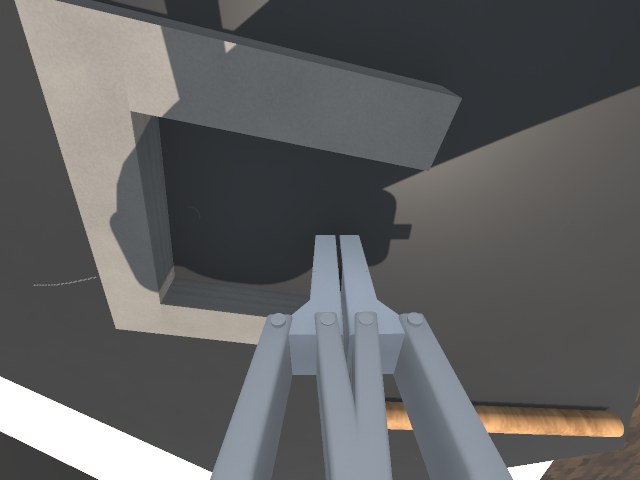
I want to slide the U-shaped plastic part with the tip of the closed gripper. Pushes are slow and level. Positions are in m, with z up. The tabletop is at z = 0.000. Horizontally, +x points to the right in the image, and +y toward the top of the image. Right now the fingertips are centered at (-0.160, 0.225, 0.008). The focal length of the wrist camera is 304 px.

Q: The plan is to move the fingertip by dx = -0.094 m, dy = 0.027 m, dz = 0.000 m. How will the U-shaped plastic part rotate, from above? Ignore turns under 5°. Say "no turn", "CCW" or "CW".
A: no turn

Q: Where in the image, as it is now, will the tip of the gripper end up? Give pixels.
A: (103, 204)

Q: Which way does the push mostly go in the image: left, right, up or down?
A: left

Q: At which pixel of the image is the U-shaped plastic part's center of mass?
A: (216, 225)

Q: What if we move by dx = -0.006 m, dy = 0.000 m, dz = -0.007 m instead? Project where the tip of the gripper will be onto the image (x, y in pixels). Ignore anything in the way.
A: (323, 246)

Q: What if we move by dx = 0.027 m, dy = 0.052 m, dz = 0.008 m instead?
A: (423, 151)
